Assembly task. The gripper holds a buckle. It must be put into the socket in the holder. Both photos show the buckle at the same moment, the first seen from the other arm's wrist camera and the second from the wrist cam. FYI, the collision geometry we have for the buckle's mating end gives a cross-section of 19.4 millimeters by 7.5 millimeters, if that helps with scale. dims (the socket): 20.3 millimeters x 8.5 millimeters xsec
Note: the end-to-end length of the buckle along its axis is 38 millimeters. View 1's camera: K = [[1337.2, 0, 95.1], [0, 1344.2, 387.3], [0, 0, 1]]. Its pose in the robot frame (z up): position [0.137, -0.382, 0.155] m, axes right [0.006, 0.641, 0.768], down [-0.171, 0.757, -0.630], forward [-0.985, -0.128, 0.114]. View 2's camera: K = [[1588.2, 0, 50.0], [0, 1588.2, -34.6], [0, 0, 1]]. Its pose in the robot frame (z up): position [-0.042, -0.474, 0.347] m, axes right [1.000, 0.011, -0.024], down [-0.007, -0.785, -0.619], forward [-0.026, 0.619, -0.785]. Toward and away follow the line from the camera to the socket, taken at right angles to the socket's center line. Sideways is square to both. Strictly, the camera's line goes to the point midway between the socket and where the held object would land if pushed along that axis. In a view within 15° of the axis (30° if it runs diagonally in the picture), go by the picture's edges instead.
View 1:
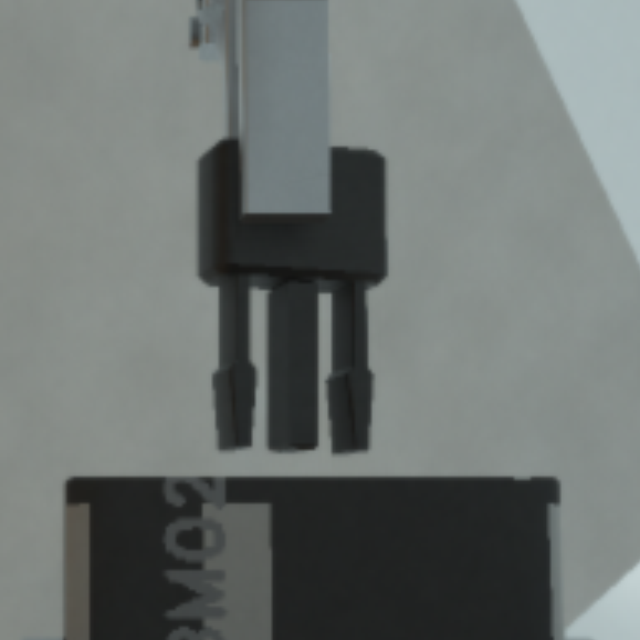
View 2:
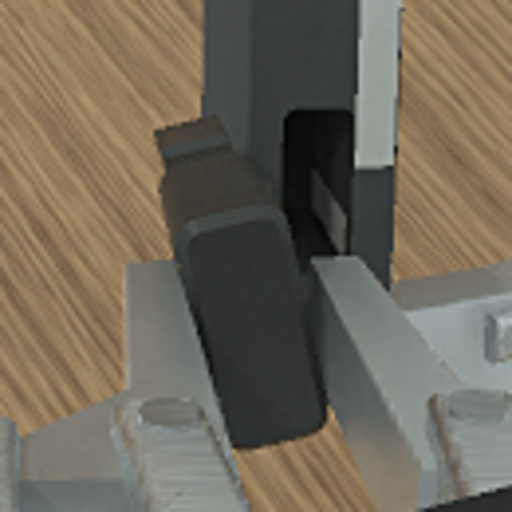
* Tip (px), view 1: [292, 451]
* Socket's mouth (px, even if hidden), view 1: [297, 478]
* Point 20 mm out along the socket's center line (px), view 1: [294, 305]
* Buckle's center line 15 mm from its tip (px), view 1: [292, 332]
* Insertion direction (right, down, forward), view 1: [0.00, 0.99, -0.10]
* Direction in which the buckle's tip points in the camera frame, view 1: [-0.01, 0.99, -0.12]
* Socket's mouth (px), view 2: [317, 191]
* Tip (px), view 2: [201, 193]
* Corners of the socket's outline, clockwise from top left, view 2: [283, 109], [355, 108], [350, 272], [279, 274]
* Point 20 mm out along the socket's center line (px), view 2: [357, 257]
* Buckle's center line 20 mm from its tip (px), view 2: [226, 258]
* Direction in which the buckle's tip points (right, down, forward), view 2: [-0.03, -0.19, 0.98]
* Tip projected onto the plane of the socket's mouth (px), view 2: [197, 181]
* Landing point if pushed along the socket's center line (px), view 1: [293, 482]
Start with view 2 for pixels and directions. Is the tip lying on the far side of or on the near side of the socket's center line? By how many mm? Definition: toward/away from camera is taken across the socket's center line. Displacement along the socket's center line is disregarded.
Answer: 8 mm to the near side
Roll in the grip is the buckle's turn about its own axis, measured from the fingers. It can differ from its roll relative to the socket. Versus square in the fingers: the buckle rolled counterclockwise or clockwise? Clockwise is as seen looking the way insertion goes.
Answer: Counterclockwise
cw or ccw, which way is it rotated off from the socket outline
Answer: ccw
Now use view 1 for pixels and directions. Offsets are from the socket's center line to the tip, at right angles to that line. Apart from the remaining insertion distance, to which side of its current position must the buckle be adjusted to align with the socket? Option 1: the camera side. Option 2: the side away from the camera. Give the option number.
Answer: 1
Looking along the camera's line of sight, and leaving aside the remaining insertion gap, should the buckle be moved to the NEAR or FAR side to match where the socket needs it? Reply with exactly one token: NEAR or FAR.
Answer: NEAR
